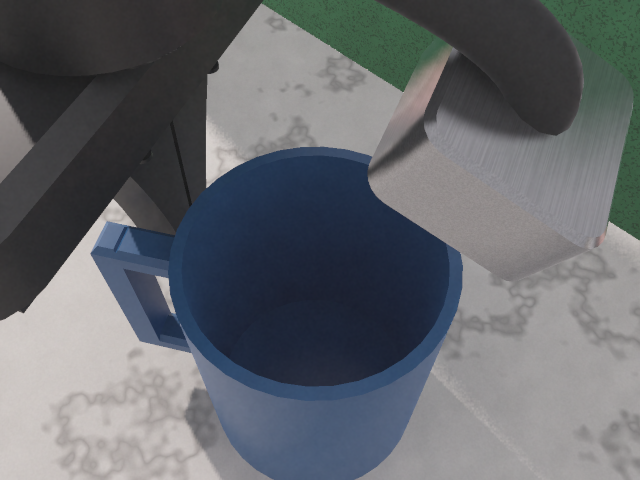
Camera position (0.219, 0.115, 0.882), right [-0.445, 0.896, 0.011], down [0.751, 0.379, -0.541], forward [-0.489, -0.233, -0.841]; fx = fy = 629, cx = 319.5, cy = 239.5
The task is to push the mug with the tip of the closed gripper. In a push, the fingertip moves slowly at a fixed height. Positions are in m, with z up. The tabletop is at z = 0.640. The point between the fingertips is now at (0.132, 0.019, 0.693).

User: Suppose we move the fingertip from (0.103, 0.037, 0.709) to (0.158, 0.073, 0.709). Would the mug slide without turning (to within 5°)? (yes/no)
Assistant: no
